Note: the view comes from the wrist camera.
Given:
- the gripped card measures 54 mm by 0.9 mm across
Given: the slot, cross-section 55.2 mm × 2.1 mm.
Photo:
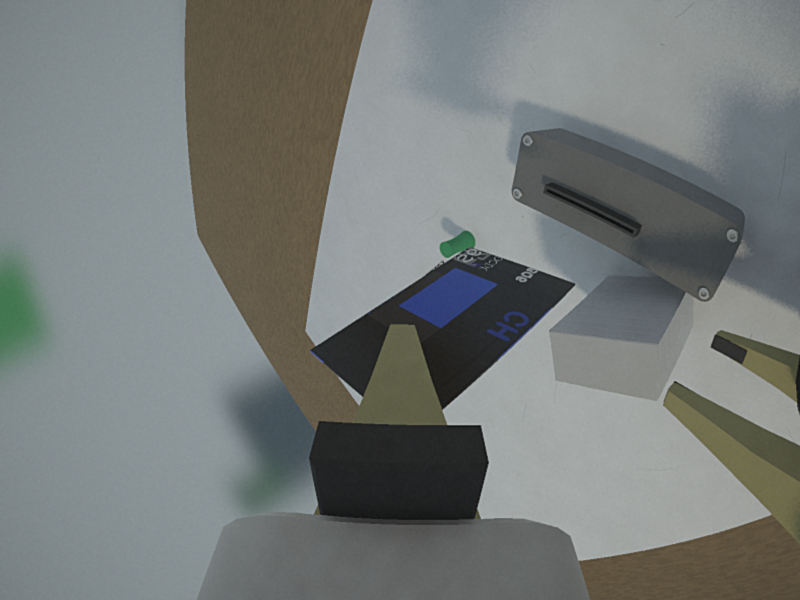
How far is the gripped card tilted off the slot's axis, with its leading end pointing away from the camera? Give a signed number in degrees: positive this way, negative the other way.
-6.0
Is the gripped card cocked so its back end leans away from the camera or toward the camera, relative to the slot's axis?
away
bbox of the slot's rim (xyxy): [546, 188, 633, 233]
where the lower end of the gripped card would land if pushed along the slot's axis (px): (586, 223)
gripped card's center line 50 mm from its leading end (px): (435, 327)
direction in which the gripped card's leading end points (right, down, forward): [0.74, -0.49, 0.46]
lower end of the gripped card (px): (518, 263)
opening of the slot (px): (588, 209)
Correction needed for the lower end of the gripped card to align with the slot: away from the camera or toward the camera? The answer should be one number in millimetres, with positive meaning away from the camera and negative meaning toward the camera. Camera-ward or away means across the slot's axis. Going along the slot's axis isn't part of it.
-6
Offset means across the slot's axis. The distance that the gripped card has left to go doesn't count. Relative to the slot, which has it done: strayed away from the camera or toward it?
away
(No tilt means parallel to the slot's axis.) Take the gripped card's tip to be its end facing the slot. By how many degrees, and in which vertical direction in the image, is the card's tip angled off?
5.3° up
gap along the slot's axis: 69 mm
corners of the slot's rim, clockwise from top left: (547, 188), (633, 230), (632, 233), (546, 191)
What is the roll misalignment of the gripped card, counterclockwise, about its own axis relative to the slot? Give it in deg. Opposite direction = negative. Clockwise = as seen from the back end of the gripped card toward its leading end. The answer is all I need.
12.1
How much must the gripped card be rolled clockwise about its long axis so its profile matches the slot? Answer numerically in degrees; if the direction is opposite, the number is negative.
12.1
